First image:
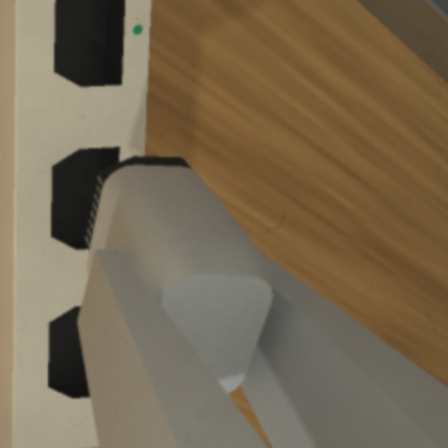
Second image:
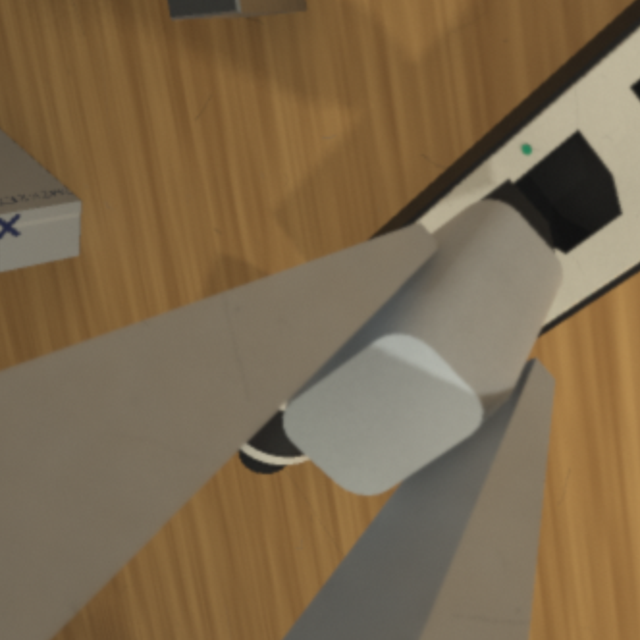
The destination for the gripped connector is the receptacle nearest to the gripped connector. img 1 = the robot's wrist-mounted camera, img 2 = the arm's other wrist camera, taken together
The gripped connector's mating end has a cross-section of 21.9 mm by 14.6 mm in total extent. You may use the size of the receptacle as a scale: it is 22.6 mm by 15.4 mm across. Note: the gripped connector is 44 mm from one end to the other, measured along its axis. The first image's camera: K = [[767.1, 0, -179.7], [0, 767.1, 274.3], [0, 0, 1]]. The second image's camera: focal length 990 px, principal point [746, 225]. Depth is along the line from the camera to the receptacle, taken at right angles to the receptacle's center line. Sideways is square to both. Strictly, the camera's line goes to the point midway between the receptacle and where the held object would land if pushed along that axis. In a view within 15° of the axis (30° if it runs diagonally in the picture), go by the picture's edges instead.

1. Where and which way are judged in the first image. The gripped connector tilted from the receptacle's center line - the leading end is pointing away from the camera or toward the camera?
Away

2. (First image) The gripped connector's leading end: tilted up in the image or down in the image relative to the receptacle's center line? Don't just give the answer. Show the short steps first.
Leading end at [129, 207]
30 mm back along its center line: [176, 289]
If it were straight, that would be at [222, 232]
The difference has a component of 67.5 px down in the image
At about 6.34 px/mm, that's 67.5 / 6.34 = 10.6 mm
Its rear end leans asin(10.6 / 30) = 21° that way, so its leading end points up in the image
Answer: Up

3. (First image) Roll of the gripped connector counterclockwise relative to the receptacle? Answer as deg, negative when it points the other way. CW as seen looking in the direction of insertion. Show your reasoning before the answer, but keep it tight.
Across its leading end, its midline runs from [91, 206] to [168, 209]
Matched to the receptacle, that would run from [91, 207] to [168, 207]
So it's rolled about 3° clockwise
Answer: -3

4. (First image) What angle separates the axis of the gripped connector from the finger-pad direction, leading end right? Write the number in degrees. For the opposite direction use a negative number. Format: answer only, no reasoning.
+5

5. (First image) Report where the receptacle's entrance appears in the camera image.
[84, 199]

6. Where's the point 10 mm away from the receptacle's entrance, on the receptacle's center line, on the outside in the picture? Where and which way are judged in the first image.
[105, 205]

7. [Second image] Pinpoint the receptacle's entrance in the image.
[565, 198]

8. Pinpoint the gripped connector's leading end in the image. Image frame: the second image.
[488, 253]

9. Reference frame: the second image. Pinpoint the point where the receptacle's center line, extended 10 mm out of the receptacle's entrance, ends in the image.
[531, 223]

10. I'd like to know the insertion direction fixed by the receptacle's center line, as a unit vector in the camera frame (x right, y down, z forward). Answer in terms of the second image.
[0.40, -0.41, 0.82]

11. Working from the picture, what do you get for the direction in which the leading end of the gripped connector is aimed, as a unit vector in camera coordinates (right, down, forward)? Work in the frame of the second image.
[0.04, -0.40, 0.92]

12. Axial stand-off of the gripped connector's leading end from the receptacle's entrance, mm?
20.4 mm

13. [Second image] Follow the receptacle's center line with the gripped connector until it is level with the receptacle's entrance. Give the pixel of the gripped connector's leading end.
[562, 200]

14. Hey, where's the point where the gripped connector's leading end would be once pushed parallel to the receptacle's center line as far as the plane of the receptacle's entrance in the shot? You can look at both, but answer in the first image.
[85, 195]

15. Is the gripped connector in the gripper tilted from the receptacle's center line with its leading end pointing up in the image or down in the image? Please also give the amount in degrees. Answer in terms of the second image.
Up, 11°

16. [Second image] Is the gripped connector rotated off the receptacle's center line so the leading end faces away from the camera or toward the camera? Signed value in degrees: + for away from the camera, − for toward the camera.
+19
